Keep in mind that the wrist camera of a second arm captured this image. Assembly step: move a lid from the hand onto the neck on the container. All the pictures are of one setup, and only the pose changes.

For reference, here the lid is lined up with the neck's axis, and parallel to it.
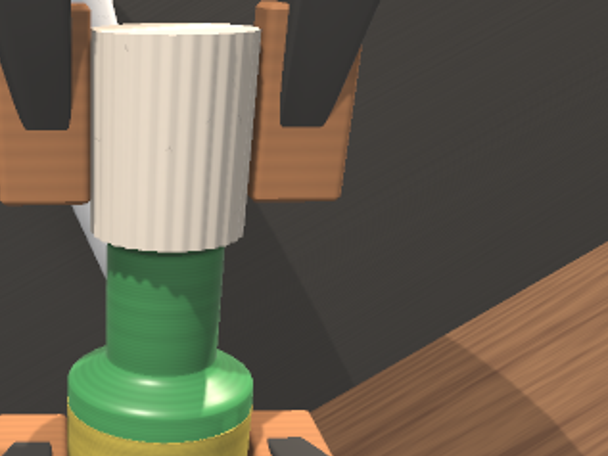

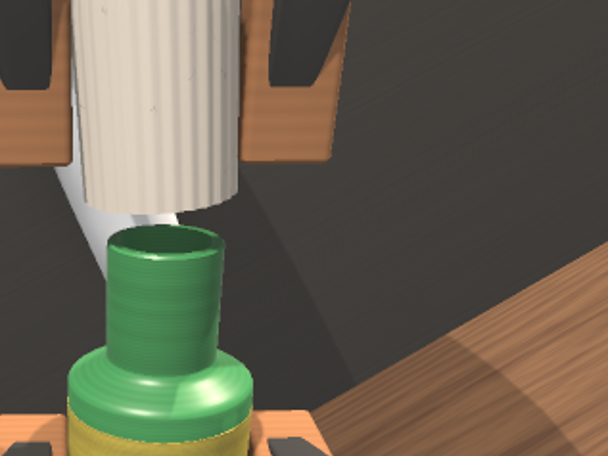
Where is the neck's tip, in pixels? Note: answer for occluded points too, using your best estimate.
(165, 239)
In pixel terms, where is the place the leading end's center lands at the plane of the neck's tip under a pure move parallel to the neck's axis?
(158, 235)
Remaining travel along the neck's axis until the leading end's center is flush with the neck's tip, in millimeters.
5.2 mm

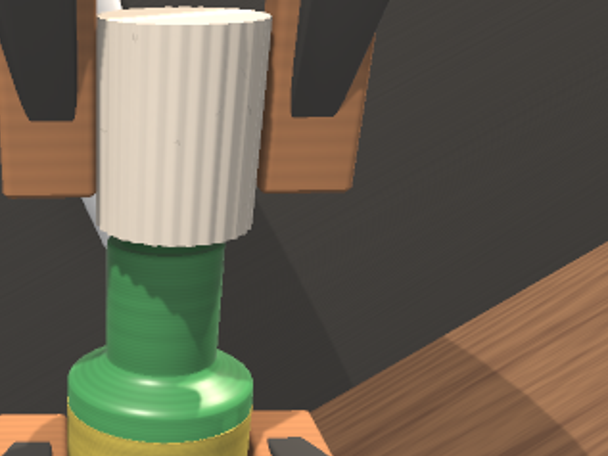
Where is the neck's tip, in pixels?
(165, 239)
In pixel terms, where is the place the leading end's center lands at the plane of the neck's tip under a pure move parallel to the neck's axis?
(172, 243)
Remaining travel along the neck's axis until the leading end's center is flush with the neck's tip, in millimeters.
2.7 mm

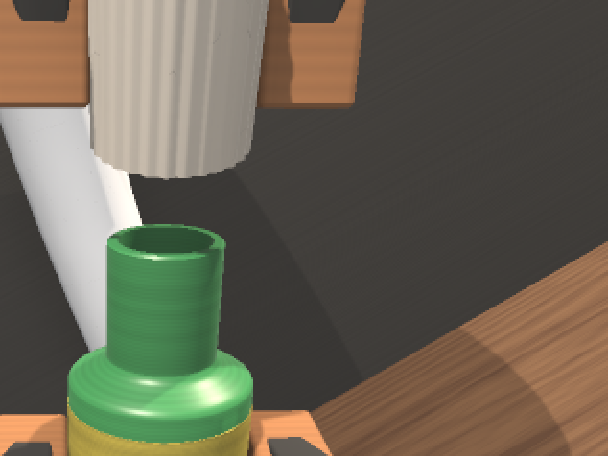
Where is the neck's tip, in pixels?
(165, 239)
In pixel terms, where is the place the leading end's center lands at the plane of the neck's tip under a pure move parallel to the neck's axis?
(165, 239)
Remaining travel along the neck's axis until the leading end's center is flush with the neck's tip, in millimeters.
11.6 mm

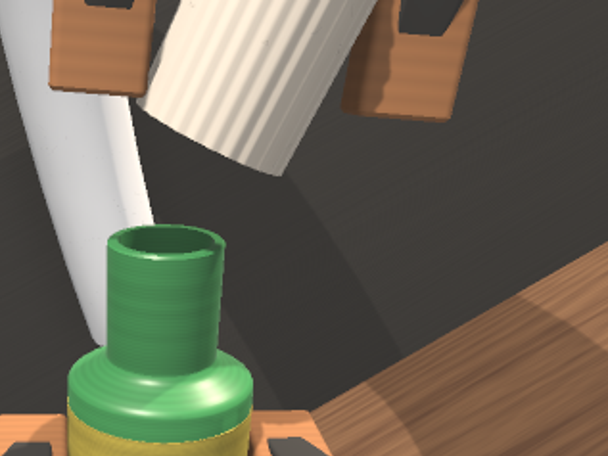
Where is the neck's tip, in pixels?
(165, 239)
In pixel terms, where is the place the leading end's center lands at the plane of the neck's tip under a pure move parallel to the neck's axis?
(202, 242)
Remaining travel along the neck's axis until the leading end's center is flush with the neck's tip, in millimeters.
12.3 mm

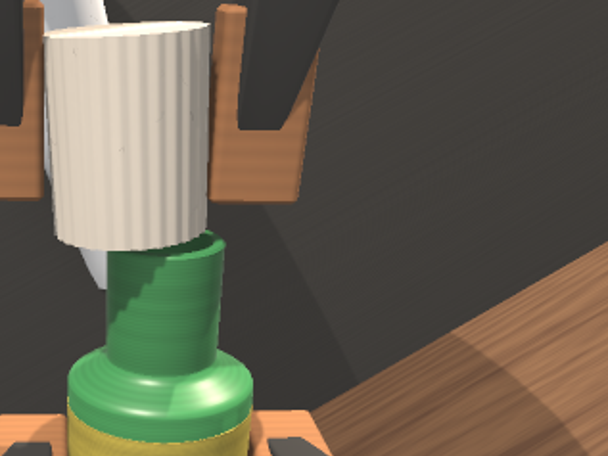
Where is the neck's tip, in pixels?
(165, 239)
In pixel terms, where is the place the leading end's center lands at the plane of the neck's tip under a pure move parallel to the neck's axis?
(129, 237)
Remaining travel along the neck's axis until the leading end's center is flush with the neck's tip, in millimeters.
1.2 mm

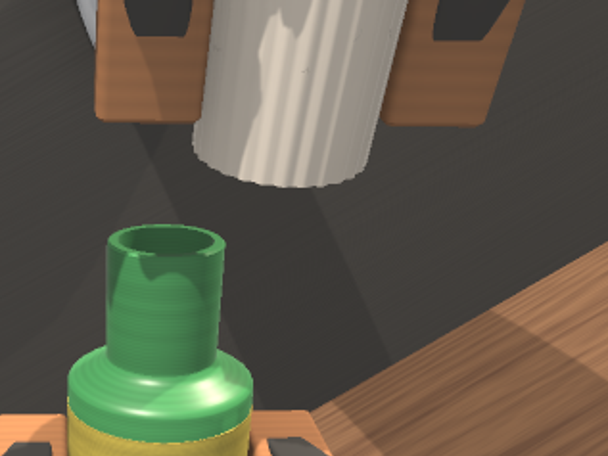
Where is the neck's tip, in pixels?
(165, 239)
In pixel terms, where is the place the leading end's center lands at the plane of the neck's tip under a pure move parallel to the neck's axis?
(267, 258)
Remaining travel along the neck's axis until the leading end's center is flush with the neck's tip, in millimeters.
12.1 mm

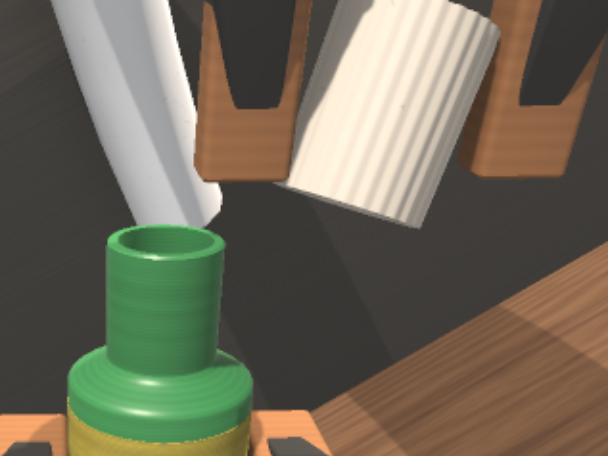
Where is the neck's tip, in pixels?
(165, 239)
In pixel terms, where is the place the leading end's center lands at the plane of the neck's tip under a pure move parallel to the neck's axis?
(341, 232)
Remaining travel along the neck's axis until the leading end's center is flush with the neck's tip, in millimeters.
3.4 mm
